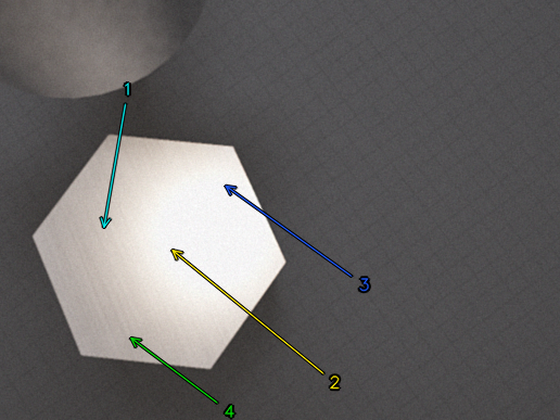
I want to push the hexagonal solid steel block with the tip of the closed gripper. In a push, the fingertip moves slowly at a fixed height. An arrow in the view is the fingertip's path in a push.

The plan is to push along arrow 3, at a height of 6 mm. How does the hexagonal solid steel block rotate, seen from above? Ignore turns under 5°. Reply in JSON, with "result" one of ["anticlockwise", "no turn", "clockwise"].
{"result": "anticlockwise"}

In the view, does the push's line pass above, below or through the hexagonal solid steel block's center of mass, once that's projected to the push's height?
Above it

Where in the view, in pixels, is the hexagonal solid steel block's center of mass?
(165, 246)

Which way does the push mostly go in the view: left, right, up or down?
left
